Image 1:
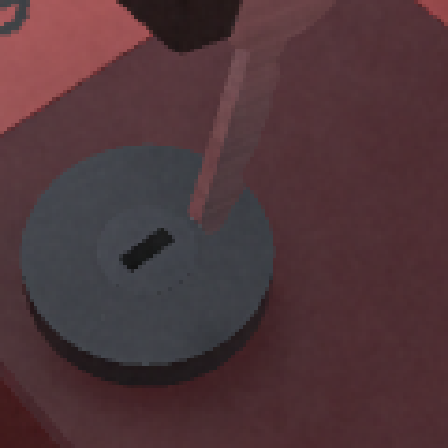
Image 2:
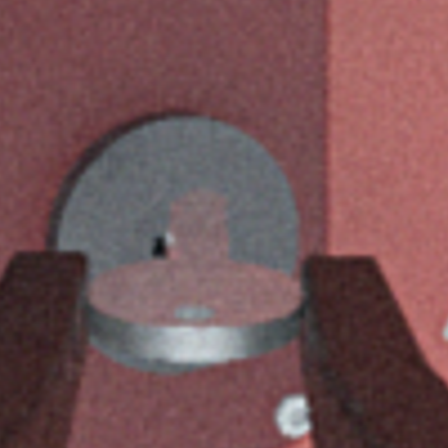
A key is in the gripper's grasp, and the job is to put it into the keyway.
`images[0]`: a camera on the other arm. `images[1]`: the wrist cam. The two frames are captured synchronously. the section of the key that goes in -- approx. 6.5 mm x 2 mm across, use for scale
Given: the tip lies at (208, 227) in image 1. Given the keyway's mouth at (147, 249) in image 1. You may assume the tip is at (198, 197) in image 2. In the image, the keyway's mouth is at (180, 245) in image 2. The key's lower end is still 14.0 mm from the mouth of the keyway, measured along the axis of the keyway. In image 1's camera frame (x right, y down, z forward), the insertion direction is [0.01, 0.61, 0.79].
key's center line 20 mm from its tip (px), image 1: (249, 96)
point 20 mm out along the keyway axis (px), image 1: (144, 160)
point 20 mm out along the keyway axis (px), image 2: (233, 283)
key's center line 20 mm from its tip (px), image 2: (196, 249)
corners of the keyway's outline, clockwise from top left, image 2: (153, 237), (208, 231), (208, 252), (153, 258)
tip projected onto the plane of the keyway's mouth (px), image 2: (163, 175)
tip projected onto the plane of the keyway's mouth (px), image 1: (207, 286)
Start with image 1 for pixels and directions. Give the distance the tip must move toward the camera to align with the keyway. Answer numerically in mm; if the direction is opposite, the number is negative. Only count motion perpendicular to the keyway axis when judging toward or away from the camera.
-5.2
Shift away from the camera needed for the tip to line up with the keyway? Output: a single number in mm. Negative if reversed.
5.2
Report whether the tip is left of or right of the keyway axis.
right
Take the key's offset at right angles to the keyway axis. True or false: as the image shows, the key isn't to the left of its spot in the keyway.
True
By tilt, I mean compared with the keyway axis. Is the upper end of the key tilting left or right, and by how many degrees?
Right, 12 degrees
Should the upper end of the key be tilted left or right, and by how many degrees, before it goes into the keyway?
Left, 12 degrees
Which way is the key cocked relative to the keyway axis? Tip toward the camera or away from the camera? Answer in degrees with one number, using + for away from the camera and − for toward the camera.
-15
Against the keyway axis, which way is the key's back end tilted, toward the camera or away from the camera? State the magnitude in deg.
away, 15 deg
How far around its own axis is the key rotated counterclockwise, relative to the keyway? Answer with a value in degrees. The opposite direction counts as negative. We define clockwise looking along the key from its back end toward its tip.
-1
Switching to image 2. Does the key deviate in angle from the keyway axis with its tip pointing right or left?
right
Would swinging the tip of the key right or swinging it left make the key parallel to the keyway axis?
left
